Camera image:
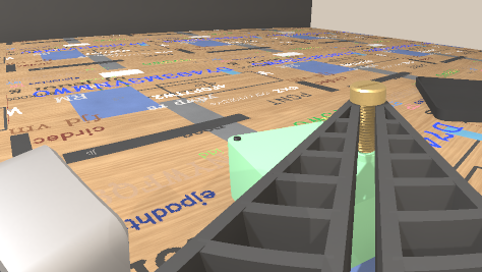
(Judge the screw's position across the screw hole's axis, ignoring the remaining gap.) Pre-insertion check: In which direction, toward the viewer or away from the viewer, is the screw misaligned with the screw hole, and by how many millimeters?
Toward the viewer, 15 mm
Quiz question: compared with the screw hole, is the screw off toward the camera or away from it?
Toward it
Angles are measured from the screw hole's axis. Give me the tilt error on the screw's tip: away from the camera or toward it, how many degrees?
Away from the camera, 4°
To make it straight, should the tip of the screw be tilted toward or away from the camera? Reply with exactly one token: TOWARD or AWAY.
TOWARD
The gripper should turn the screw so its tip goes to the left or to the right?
So the tip goes to the left.
